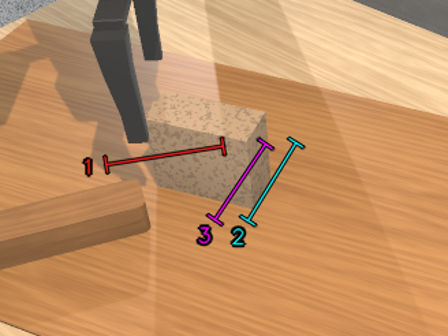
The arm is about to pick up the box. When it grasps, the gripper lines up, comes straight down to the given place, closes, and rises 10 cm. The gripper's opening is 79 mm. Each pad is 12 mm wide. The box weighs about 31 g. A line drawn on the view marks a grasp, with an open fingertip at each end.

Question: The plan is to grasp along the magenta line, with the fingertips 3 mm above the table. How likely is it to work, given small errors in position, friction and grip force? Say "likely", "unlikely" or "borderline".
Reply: likely
